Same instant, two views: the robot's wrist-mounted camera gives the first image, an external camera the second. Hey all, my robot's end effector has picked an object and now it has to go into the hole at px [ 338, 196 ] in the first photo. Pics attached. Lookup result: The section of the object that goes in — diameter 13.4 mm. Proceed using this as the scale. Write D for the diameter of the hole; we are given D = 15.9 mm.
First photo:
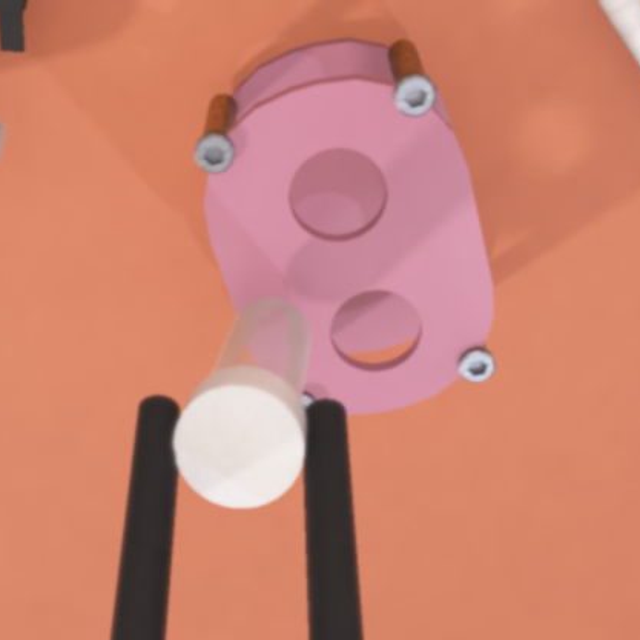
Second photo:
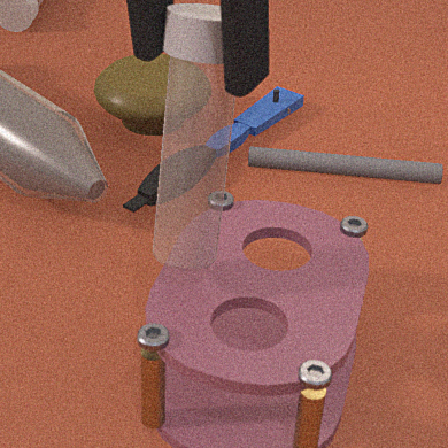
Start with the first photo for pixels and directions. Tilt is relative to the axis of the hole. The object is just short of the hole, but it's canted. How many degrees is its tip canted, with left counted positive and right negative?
-3°

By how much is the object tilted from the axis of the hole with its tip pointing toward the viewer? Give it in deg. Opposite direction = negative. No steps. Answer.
-13

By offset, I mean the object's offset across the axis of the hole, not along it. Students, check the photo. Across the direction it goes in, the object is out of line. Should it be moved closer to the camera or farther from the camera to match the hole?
Closer

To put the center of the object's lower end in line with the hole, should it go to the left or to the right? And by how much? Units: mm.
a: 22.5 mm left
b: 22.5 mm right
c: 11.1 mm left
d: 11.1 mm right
d

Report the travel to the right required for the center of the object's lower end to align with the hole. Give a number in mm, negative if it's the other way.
11.1
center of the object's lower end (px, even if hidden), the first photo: [271, 335]
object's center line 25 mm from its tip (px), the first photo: [257, 381]
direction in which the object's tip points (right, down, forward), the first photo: [0.09, -0.33, 0.94]
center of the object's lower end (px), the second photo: [184, 257]
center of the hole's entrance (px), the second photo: [277, 248]
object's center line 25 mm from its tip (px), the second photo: [196, 144]
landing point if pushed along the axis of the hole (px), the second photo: [183, 282]
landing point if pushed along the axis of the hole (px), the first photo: [272, 317]

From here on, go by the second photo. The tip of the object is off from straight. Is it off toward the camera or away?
toward

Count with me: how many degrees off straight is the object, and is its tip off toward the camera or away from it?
13 degrees, toward the camera.
